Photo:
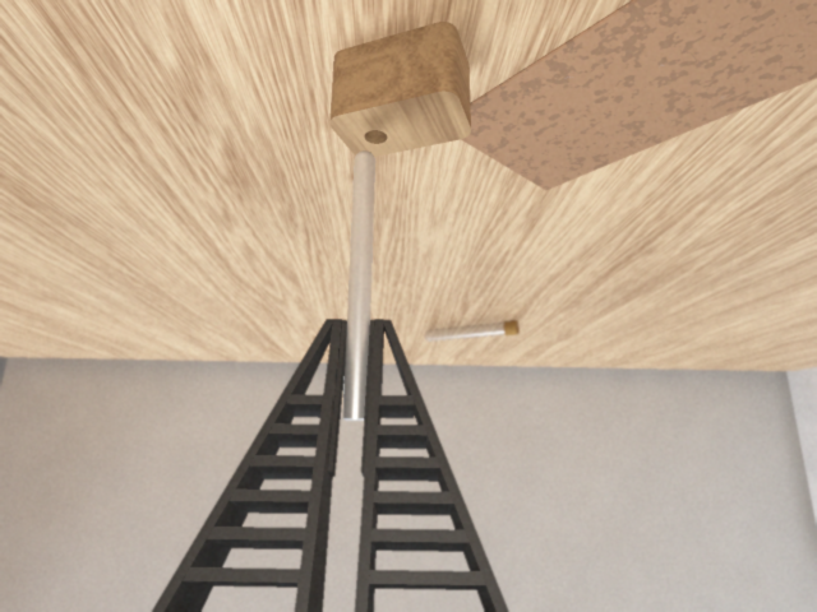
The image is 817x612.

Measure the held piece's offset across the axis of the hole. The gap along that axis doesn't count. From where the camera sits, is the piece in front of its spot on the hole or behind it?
in front

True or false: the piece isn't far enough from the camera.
True

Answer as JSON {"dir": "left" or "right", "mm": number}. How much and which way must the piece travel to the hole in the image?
{"dir": "right", "mm": 2.6}
